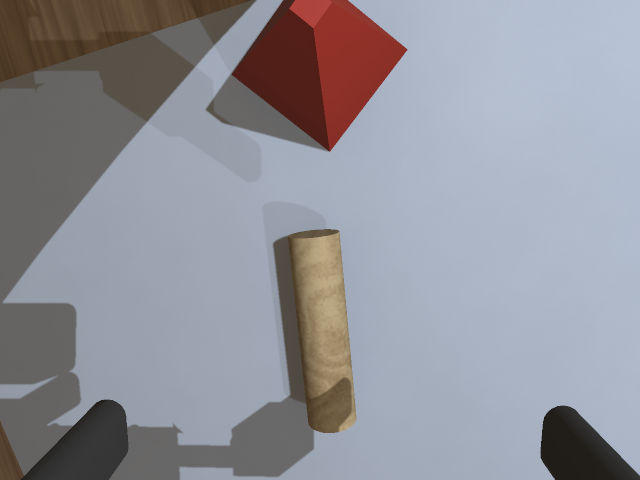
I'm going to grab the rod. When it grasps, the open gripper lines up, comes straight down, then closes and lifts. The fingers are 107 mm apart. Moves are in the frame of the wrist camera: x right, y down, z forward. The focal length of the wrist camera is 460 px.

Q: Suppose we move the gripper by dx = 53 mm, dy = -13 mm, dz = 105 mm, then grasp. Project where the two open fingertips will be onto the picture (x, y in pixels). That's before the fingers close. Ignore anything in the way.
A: (324, 315) and (545, 317)

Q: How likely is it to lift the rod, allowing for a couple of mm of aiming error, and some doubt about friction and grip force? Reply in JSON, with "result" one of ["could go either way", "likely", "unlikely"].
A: {"result": "unlikely"}
